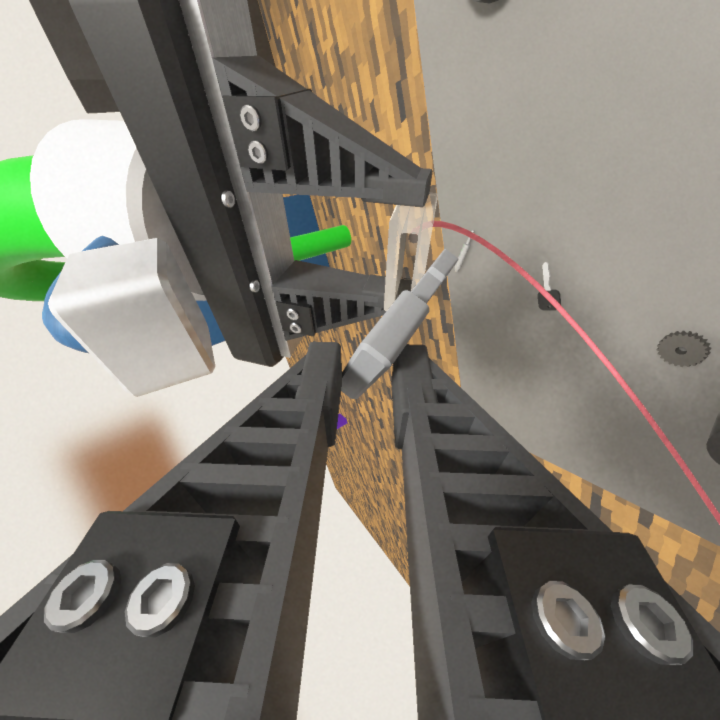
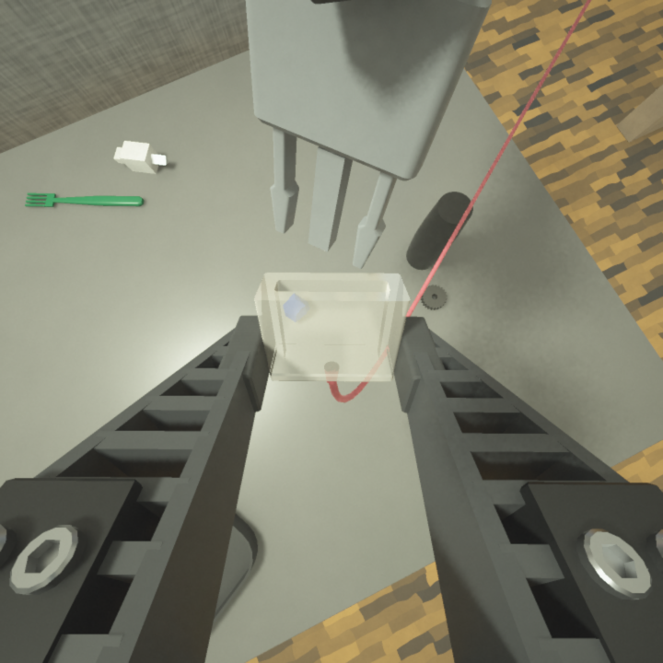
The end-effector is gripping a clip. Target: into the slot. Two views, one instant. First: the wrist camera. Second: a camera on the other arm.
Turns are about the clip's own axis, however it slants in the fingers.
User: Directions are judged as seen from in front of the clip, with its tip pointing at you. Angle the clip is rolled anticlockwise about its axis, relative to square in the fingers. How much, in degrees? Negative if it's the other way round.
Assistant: 19.0

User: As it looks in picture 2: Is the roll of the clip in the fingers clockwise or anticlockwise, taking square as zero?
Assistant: Clockwise

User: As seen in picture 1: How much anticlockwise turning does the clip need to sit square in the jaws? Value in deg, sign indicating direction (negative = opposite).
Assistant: 19.0

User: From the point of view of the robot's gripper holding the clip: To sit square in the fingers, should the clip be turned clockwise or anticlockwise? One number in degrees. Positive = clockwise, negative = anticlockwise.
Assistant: -19.0
